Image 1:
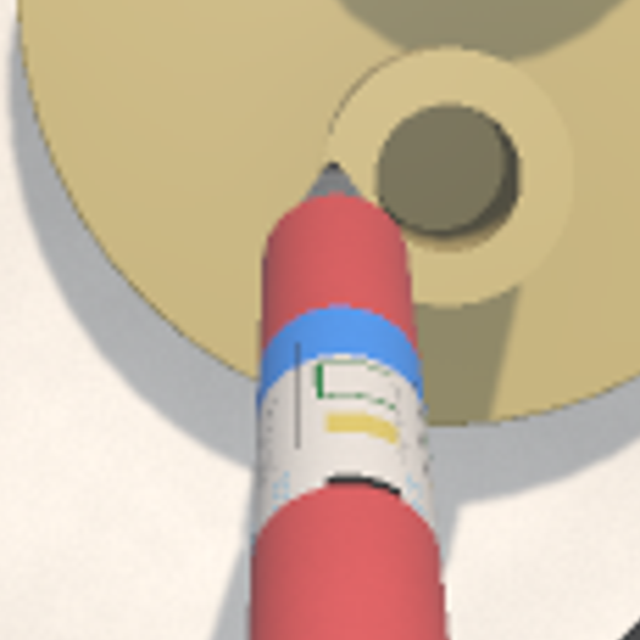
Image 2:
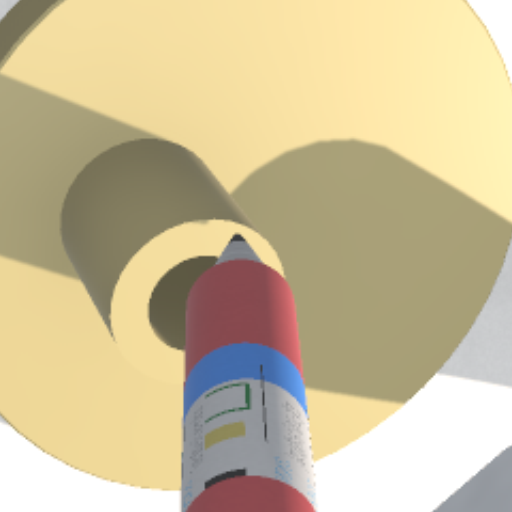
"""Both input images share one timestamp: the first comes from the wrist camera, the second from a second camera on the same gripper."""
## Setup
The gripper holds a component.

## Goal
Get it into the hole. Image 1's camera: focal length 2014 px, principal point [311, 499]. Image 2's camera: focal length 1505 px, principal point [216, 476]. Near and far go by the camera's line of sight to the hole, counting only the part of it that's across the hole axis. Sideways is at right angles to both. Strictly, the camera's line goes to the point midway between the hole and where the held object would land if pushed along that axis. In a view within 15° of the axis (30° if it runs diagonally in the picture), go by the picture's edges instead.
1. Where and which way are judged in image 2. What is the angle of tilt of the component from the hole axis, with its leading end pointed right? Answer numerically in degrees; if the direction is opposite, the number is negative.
13

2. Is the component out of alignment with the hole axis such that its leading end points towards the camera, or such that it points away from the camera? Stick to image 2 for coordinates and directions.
Away

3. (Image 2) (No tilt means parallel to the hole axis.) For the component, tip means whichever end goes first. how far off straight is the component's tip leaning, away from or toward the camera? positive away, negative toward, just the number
+13°

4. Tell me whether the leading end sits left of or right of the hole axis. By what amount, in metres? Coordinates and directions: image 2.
Right, 0.0097 m

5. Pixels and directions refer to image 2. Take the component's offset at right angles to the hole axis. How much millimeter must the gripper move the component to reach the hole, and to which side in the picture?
9.7 mm to the left

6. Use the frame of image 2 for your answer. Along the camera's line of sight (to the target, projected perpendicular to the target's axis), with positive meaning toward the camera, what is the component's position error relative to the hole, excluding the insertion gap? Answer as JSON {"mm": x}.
{"mm": 7.2}
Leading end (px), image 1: [332, 167]
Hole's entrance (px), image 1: [448, 178]
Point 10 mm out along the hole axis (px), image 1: [453, 186]
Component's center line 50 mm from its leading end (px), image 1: [340, 404]
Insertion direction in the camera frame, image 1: [0.02, -0.22, 0.97]
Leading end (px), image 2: [237, 238]
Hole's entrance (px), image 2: [199, 304]
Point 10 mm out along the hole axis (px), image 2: [221, 337]
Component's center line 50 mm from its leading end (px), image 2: [245, 414]
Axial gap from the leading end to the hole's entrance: 0.0033 m
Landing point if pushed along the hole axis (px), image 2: [229, 228]
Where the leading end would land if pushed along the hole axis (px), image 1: [332, 165]
